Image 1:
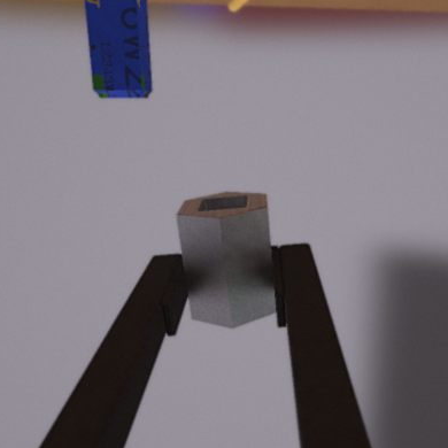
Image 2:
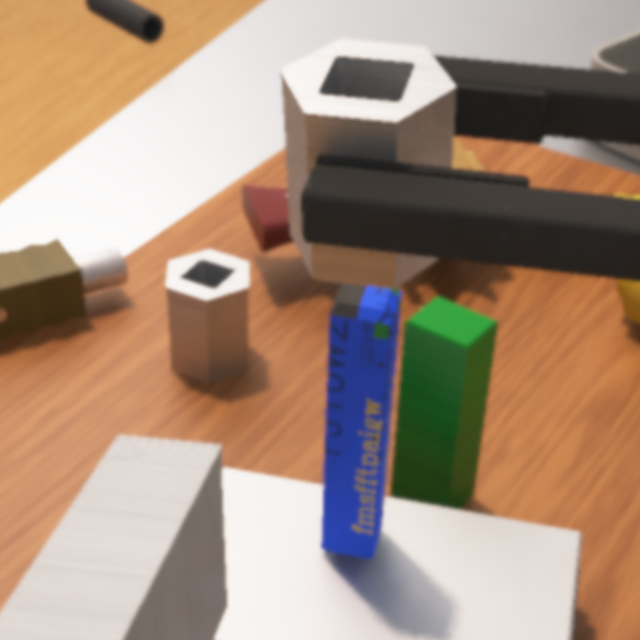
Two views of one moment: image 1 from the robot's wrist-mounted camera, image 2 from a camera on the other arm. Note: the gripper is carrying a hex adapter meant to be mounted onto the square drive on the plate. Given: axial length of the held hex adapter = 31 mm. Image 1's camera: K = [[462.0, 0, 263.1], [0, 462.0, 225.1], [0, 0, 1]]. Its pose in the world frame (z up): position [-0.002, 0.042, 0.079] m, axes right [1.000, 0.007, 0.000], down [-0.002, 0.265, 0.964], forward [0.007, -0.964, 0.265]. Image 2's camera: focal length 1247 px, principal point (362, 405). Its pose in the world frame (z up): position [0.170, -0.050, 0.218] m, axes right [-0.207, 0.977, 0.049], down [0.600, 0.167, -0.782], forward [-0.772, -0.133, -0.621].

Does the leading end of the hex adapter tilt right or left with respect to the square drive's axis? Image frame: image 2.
right
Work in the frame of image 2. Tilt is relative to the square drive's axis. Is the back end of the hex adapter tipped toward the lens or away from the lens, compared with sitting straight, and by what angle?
Toward the lens, 4°
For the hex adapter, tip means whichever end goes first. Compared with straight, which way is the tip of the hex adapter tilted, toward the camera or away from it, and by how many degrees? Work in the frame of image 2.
Away from the camera, 4°
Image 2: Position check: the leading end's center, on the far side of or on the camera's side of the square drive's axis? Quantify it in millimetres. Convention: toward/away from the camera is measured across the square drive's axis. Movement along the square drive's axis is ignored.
camera's side, 26 mm
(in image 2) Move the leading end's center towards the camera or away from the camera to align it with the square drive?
away
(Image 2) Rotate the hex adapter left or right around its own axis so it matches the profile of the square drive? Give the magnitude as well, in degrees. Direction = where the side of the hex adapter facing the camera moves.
0 degrees
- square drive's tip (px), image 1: (124, 98)
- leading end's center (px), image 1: (223, 202)
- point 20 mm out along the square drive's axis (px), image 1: (130, 172)
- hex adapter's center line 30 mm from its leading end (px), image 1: (234, 301)
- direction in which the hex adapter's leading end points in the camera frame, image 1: [-0.08, -0.95, -0.30]
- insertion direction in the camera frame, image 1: [0.00, -0.96, -0.26]
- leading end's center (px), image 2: (368, 243)
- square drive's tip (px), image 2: (366, 294)
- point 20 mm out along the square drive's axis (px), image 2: (372, 207)
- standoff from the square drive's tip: 28 mm
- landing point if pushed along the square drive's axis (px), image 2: (360, 373)
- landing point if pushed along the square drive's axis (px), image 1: (221, 98)
